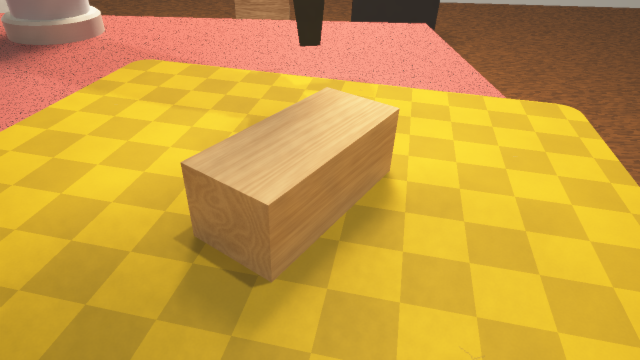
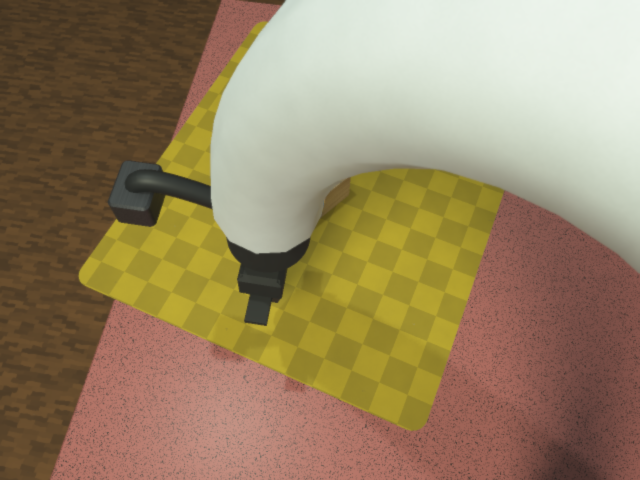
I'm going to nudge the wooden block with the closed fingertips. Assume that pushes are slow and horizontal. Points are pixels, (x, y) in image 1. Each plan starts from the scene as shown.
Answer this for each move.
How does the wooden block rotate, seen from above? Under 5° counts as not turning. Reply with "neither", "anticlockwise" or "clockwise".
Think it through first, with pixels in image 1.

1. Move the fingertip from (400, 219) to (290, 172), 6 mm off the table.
Center of mass: (304, 167)
Looking along the push, its line passes 8 mm right of the center of mass.
Pushing on the right turns it counterclockwise.
Answer: anticlockwise

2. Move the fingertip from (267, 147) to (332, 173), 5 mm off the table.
Center of mass: (304, 167)
Looking along the push, its line passes 22 mm left of the center of mass.
Pushing on the left turns it clockwise.
Answer: clockwise

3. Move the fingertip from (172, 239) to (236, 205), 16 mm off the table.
Center of mass: (304, 167)
Looking along the push, its line passes 2 mm left of the center of mass.
That leaves almost no lever to turn it.
Answer: neither

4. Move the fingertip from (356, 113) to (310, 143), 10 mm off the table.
Center of mass: (304, 167)
Looking along the push, its line passes 21 mm right of the center of mass.
Pushing on the right turns it counterclockwise.
Answer: anticlockwise

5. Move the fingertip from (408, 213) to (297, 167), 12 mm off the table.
Center of mass: (304, 167)
Looking along the push, its line passes 7 mm right of the center of mass.
Pushing on the right turns it counterclockwise.
Answer: anticlockwise

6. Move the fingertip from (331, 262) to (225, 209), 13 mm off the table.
Center of mass: (304, 167)
Looking along the push, its line passes 40 mm left of the center of mass.
Pushing on the left turns it clockwise.
Answer: clockwise
